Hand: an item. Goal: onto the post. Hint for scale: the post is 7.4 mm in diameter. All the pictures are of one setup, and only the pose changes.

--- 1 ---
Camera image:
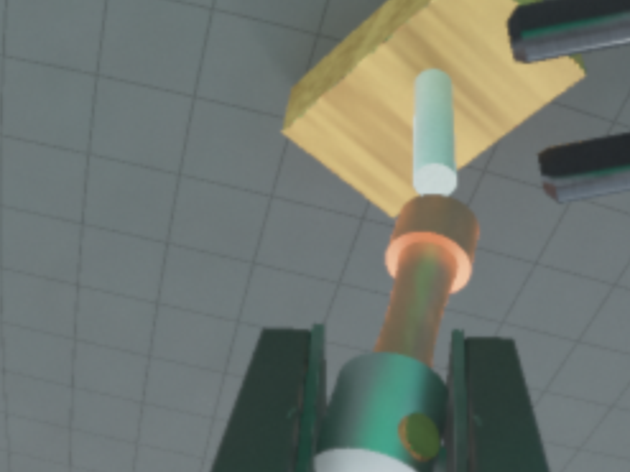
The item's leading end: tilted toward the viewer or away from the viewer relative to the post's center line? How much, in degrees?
1° toward
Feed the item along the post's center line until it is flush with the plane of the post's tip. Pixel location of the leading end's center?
(438, 186)
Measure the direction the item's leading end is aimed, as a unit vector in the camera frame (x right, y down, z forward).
[0.22, -0.74, 0.64]

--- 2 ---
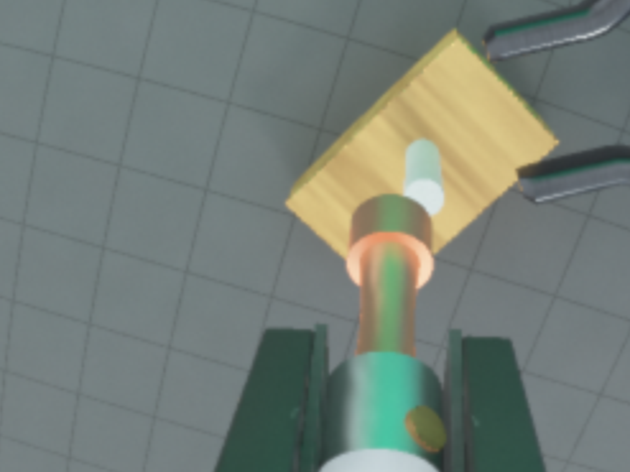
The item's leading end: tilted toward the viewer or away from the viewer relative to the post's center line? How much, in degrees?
21° toward
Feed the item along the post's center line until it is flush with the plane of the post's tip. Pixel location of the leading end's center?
(394, 184)
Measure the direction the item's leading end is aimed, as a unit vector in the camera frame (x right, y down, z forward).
[0.04, -0.74, 0.67]

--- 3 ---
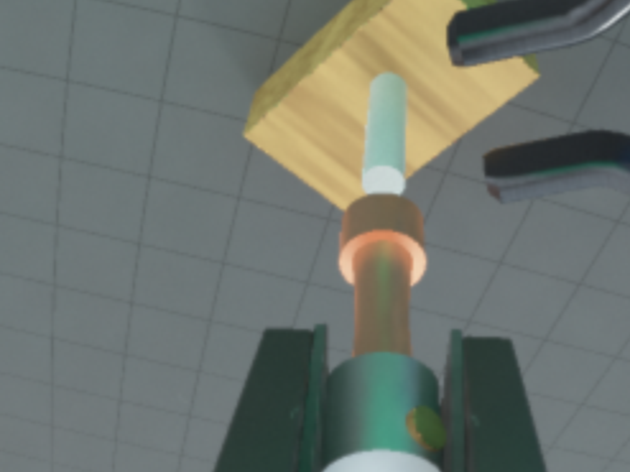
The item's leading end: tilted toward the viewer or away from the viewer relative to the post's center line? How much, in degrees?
1° toward
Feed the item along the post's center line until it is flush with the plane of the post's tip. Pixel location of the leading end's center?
(385, 177)
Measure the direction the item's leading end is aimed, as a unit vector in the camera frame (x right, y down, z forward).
[0.00, -0.75, 0.67]

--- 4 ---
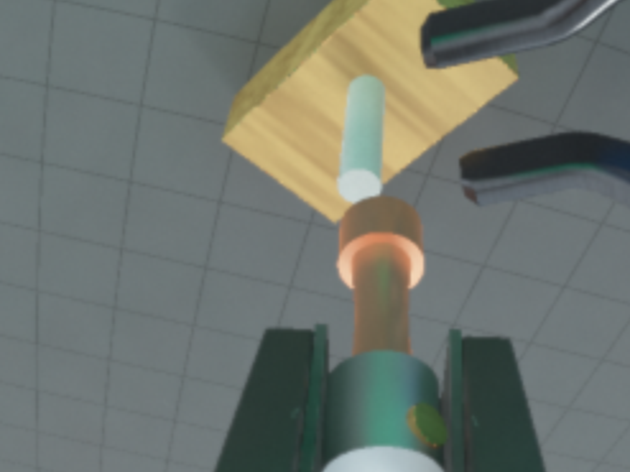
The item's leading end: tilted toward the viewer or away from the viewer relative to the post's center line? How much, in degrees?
1° away
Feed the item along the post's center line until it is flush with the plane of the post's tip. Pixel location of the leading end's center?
(382, 186)
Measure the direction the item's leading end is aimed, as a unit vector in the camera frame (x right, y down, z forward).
[0.00, -0.73, 0.69]

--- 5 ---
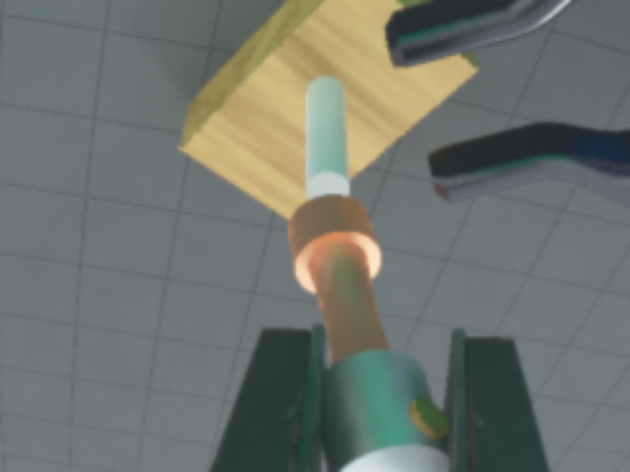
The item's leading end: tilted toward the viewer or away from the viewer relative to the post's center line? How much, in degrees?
0°
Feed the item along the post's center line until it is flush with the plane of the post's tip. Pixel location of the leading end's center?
(327, 188)
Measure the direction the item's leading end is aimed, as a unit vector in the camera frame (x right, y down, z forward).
[-0.20, -0.73, 0.65]

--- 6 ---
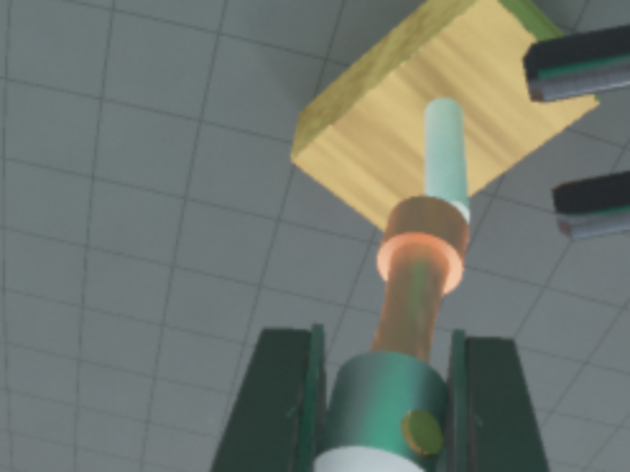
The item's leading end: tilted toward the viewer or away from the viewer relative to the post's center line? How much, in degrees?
0°
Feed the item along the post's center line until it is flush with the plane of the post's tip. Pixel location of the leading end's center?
(428, 210)
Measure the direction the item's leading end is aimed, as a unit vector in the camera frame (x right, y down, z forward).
[0.18, -0.73, 0.66]

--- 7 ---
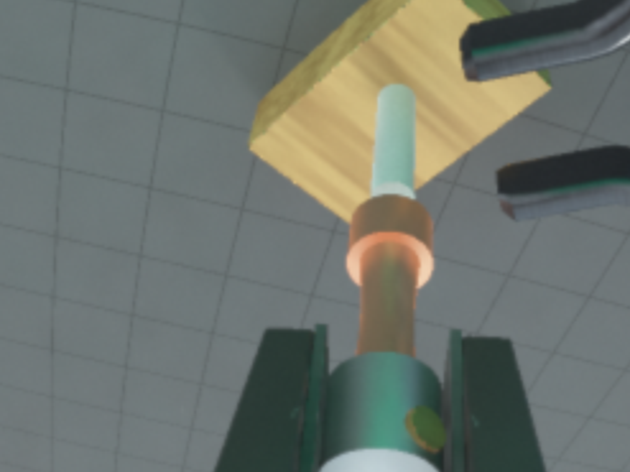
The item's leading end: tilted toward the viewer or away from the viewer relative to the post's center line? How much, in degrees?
0°
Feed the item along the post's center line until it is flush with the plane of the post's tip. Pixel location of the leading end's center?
(392, 199)
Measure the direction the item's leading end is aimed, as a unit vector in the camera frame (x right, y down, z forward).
[0.04, -0.74, 0.67]

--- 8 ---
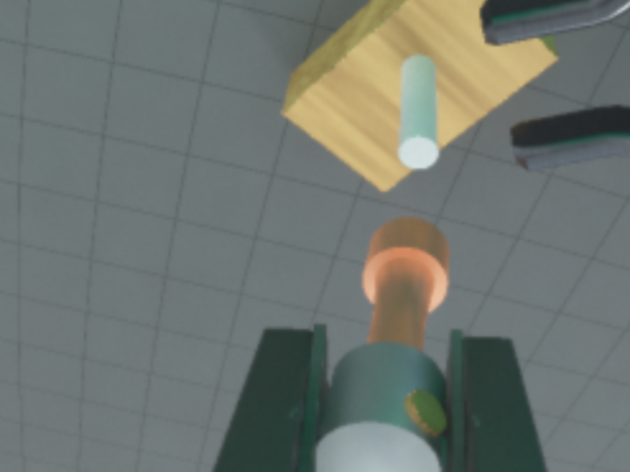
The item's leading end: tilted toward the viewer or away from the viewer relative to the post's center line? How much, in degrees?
9° away
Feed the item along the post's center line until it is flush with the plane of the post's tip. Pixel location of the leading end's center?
(411, 152)
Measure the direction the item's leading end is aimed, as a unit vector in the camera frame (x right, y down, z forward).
[0.11, -0.61, 0.78]
